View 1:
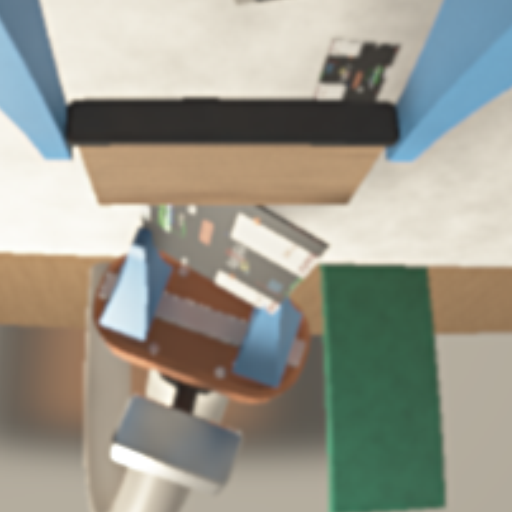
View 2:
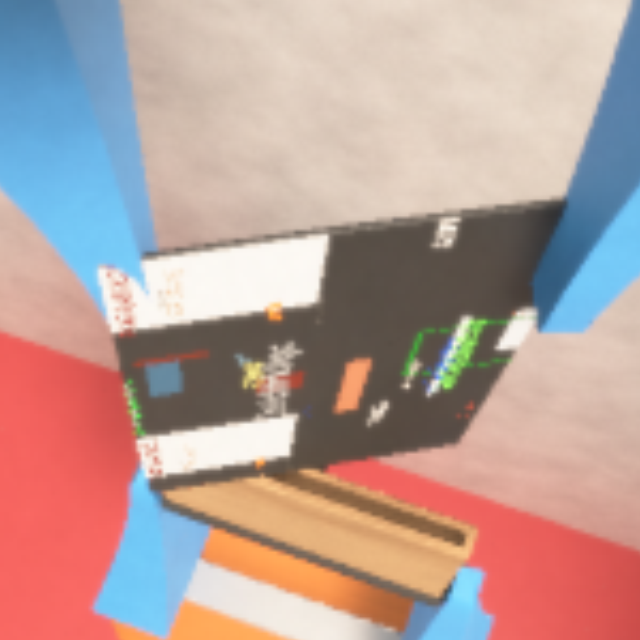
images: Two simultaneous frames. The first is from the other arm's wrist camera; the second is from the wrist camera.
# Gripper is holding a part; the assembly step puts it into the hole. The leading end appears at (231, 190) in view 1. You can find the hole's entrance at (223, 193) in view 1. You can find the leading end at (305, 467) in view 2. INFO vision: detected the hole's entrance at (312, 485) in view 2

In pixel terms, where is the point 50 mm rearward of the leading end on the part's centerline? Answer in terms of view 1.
(215, 248)

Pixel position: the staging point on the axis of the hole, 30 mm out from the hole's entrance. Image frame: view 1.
(217, 232)

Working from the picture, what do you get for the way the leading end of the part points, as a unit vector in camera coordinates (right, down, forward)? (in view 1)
[0.03, -0.30, -0.95]

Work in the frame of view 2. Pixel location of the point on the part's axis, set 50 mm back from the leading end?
(331, 358)

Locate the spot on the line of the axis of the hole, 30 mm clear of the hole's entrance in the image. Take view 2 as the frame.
(321, 429)

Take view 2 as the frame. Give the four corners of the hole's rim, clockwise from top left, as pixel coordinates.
(166, 424), (468, 532), (462, 547), (160, 439)

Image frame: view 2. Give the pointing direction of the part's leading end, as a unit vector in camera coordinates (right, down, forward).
[-0.02, 0.33, 0.94]

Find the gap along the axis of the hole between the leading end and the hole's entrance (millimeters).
2.8 mm

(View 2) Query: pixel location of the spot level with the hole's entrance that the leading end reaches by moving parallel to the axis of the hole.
(305, 471)

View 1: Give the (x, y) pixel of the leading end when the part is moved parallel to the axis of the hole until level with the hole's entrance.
(232, 186)

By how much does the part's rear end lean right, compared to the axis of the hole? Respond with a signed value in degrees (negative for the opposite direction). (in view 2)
+2

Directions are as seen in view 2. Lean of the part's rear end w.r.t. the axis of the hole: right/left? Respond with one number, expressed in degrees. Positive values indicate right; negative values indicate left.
+2

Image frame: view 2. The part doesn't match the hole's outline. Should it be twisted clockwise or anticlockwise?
clockwise

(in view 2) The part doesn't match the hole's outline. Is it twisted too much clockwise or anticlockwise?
anticlockwise

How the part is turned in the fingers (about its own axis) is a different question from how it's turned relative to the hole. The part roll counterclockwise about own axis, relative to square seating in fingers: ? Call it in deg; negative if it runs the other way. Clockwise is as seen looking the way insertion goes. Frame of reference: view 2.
+10

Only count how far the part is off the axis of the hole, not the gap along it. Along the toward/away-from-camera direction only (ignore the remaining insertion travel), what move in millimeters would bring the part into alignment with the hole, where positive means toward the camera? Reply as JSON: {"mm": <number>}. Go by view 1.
{"mm": 2.2}
